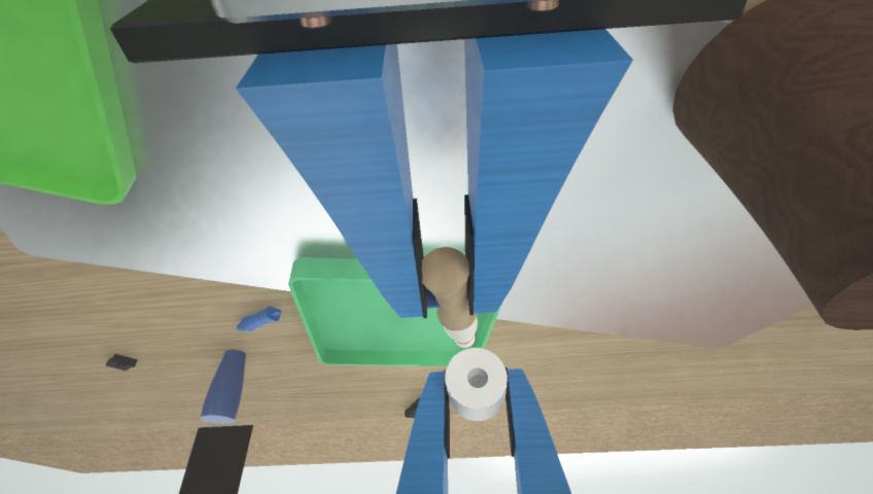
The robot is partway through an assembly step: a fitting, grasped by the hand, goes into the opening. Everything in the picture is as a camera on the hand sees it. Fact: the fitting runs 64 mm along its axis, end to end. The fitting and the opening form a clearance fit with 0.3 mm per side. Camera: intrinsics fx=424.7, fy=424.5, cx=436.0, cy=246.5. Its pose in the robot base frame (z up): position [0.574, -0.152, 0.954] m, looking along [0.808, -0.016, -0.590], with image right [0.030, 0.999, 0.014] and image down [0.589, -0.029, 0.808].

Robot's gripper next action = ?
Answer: Tilt the fitting's tail end 3° right and 8° farther from the camera, pivoting on its tip. Move the fitting 3.8 mm right and 10.3 mm closer to the camera. Then slide it straight in.
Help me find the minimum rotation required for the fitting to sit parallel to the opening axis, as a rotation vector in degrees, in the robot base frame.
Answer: [1, -8, -3]
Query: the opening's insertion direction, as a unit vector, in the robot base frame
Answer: [1.00, 0.07, 0.02]
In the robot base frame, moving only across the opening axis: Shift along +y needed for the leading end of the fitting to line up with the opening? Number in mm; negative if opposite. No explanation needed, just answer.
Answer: 4.0
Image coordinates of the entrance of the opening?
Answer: [477, 377]
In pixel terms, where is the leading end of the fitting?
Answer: [464, 338]
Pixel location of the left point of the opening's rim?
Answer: [467, 378]
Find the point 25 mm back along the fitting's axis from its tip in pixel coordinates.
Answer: [458, 317]
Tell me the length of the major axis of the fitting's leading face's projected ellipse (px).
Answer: 20
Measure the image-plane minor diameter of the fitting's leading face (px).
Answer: 20
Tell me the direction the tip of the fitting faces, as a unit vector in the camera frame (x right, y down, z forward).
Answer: [0.14, 0.47, 0.87]
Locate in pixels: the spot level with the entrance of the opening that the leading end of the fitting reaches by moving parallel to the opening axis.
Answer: [466, 354]
